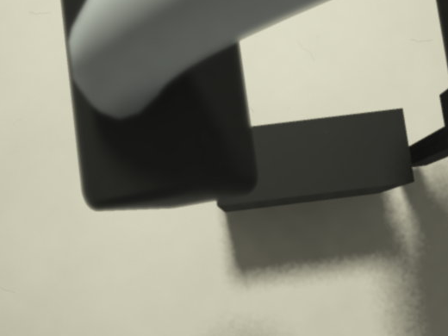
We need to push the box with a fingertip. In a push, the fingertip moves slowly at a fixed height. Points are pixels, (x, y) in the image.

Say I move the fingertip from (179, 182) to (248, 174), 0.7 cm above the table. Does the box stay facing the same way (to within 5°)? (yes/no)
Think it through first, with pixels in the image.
In the image, it goes mostly right.
The center of mass is at (303, 166). Projected to the push's height, it's at (299, 171).
The push's line passes through the center of mass.
Pushing right, through the center of mass, slides it with almost no turn.
Answer: yes
